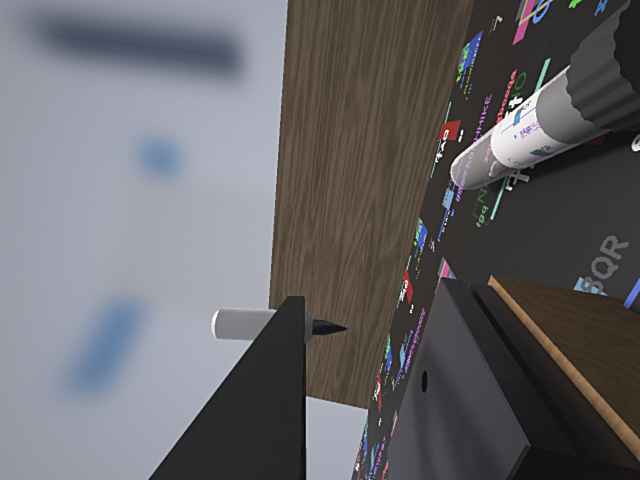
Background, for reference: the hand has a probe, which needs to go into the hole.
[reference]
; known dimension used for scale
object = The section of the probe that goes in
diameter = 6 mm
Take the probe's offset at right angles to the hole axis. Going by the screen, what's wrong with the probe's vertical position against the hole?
It's high
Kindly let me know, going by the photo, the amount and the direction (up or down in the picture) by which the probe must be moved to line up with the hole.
Down, 11.9 mm
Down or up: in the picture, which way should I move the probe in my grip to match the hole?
down
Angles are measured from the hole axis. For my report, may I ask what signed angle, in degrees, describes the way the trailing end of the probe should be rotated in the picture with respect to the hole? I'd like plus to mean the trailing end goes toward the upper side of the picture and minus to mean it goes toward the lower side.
+8°
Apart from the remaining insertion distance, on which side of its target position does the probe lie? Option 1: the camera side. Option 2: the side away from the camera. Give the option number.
2
